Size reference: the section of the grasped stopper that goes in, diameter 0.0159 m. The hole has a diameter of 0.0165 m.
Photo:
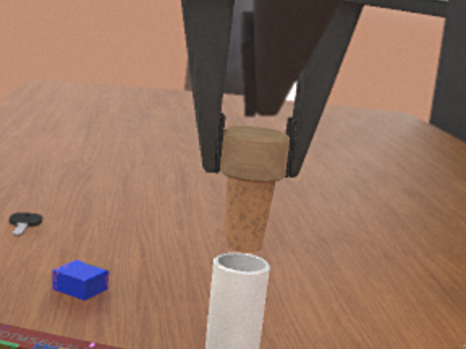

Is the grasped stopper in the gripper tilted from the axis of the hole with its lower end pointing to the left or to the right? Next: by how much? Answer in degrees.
0.1° right

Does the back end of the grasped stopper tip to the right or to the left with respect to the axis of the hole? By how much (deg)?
0.1° left

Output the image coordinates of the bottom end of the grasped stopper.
(243, 246)

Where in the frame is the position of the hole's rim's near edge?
(240, 271)

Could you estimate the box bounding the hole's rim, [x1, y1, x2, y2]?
[218, 254, 265, 271]

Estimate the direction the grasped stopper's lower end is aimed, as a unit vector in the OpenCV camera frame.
[-0.12, 0.95, 0.30]

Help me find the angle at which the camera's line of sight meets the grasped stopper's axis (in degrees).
70.9

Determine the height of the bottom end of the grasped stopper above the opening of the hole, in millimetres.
6.1

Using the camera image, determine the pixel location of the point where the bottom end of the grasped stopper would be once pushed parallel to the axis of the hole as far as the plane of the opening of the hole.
(241, 262)
